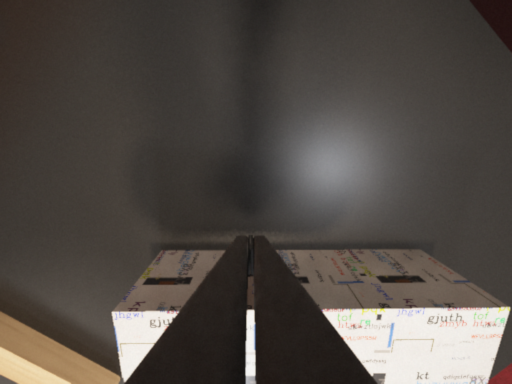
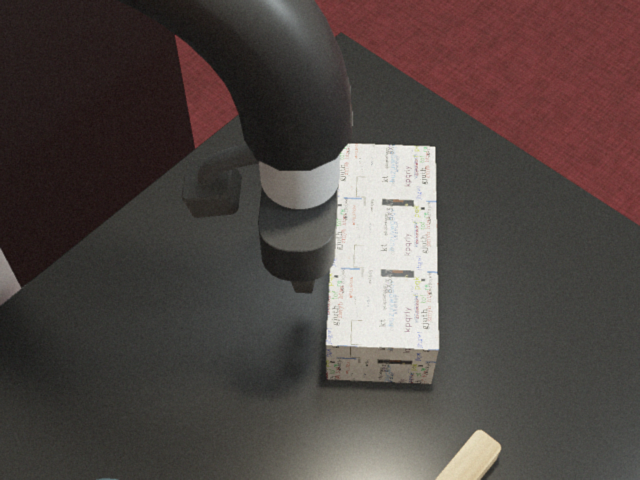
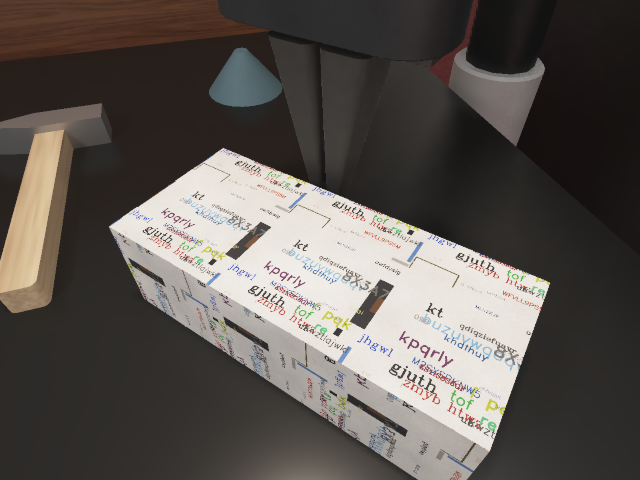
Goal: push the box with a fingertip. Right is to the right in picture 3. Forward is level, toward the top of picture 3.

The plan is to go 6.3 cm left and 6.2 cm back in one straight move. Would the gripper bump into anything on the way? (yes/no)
yes
